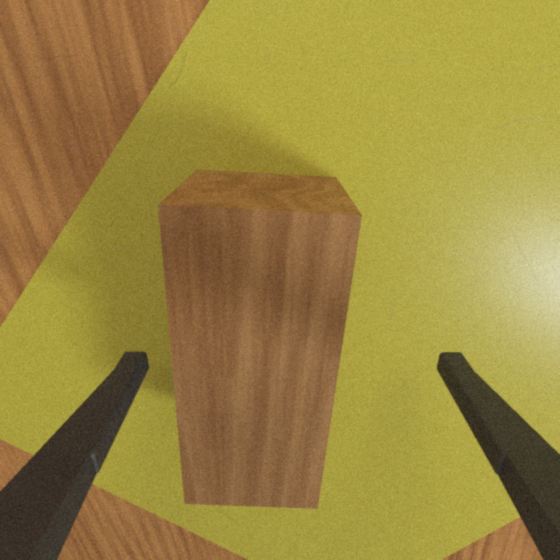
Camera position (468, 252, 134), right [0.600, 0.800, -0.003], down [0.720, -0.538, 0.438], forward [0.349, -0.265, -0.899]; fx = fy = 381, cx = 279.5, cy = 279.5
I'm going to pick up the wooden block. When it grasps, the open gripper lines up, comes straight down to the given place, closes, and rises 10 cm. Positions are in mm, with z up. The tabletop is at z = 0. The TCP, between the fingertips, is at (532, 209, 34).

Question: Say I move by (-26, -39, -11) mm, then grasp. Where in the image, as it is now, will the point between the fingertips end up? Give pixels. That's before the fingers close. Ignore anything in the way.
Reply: (158, 344)

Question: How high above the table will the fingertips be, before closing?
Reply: 23 mm

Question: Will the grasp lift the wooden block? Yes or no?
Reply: No

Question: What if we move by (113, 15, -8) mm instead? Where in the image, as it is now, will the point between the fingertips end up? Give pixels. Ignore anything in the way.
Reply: (473, 500)

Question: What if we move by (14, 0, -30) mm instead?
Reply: (311, 335)

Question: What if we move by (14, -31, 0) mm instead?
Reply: (245, 426)

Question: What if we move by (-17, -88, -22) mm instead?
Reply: (99, 402)

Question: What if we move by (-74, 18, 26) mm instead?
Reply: (139, 138)
